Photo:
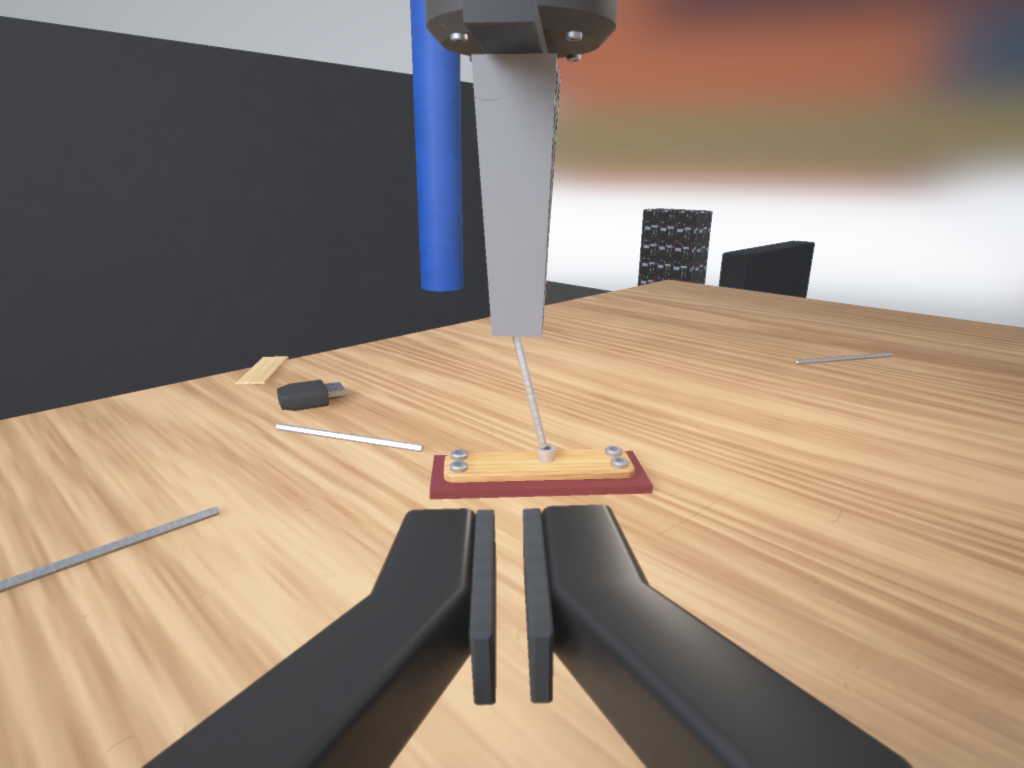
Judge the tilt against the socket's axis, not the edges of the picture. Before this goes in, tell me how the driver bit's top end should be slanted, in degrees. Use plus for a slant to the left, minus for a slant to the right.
-15°
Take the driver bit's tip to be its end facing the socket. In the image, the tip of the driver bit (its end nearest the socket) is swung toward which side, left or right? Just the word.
right
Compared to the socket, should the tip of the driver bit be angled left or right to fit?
Left.
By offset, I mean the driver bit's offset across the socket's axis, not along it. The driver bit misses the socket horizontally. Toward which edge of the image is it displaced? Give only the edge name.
left
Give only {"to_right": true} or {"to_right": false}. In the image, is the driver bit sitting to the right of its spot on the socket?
{"to_right": false}
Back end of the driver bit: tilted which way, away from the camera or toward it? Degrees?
Away from the camera, 6°
